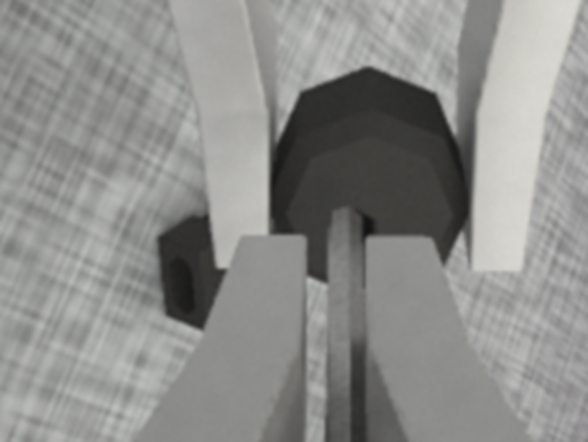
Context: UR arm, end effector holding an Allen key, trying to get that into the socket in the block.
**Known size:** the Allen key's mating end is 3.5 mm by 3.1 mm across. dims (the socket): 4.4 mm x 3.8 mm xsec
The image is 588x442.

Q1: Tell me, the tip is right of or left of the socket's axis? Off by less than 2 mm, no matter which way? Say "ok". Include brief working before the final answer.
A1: Tip at [345, 220], socket at [356, 230]
Gap along the axis ≈ 7.8 mm
Pushed straight in, it lands at [345, 189]
Its miss has a component of 10.4 px left
Scale that way ≈ 9.26 px/mm
Offset = 10.4 / 9.26 = 1.1 mm
Final answer: ok
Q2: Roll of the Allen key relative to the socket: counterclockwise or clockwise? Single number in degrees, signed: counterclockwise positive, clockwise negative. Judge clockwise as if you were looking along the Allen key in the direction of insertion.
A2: -10
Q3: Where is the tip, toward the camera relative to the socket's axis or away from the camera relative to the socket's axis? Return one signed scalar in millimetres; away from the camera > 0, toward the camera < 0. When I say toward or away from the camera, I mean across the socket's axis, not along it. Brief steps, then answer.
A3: Tip at [345, 220], socket at [356, 230]
Gap along the axis ≈ 7.8 mm
Pushed straight in, it lands at [345, 189]
Its miss has a component of 41.3 px toward the camera
Scale that way ≈ 8.6 px/mm
Offset = 41.3 / 8.6 = 4.8 mm
Final answer: -4.8
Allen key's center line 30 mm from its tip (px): [345, 377]
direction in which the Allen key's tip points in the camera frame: [0.01, -0.21, 0.98]
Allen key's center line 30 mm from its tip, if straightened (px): [345, 377]
